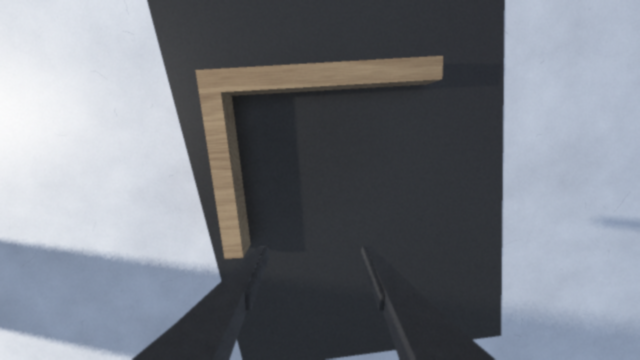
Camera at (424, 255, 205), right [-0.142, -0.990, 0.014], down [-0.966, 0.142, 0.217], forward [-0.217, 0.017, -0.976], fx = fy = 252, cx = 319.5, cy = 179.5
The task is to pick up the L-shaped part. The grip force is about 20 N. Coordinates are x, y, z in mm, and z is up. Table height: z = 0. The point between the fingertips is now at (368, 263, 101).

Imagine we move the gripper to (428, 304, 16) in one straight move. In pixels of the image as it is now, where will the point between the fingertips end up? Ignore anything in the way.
(248, 127)

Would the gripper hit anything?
Yes

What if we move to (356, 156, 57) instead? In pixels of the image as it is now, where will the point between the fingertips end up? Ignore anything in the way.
(487, 210)

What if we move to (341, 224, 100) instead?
(404, 289)

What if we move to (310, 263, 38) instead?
(326, 279)
